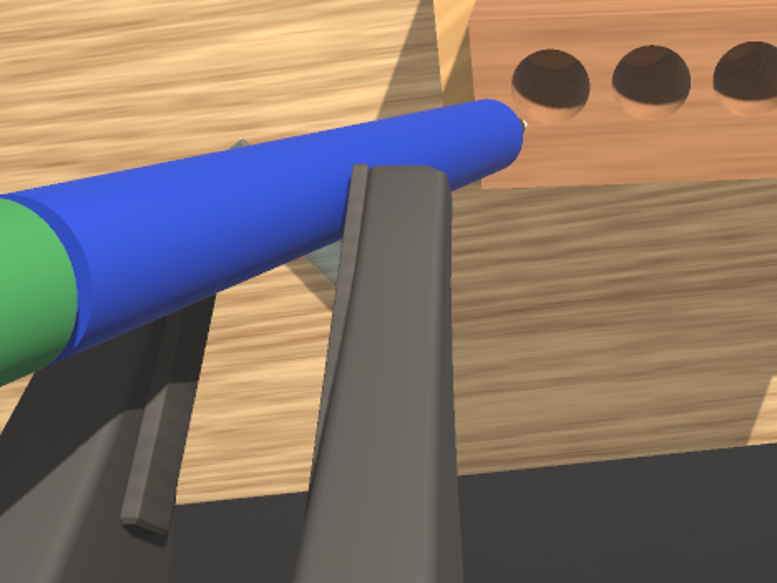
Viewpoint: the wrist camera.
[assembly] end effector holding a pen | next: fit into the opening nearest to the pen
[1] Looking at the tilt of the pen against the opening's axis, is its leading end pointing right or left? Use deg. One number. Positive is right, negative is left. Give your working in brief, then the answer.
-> Leading end at [523, 124]
50 mm back along its center line: [348, 179]
If it were straight, that would be at [498, 329]
The difference has a component of 161.0 px left
At about 11.43 px/mm, that's 161.0 / 11.43 = 14.1 mm
Its rear end leans asin(14.1 / 50) = 16° that way, so its leading end points right
So: +16

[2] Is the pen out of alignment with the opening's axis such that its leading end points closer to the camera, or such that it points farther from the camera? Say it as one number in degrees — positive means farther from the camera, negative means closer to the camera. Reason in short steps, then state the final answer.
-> Leading end at [523, 124]
50 mm back along its center line: [348, 179]
If it were straight, that would be at [498, 329]
The difference has a component of 116.7 px closer to the camera
At about 9.98 px/mm, that's 116.7 / 9.98 = 11.7 mm
Its rear end leans asin(11.7 / 50) = 14° that way, so its leading end points farther from the camera
So: +14

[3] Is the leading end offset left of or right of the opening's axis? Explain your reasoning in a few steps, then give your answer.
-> Leading end at [523, 124], opening at [550, 87]
Gap along the axis ≈ 19.9 mm
Pushed straight in, it lands at [529, 79]
Its miss has a component of 21.8 px left
Scale that way ≈ 6.32 px/mm
Offset = 21.8 / 6.32 = 3.4 mm
So: Left

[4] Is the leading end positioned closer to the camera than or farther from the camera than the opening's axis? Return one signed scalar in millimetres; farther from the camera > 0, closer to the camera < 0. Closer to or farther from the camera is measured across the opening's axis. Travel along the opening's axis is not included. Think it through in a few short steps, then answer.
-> Leading end at [523, 124], opening at [550, 87]
Gap along the axis ≈ 19.9 mm
Pushed straight in, it lands at [529, 79]
Its miss has a component of 6.2 px closer to the camera
Scale that way ≈ 5.99 px/mm
Offset = 6.2 / 5.99 = 1.0 mm
So: -1.0
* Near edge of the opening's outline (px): [554, 49]
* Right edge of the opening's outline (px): [589, 90]
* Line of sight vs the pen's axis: 19 deg
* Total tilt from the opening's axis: 21 deg
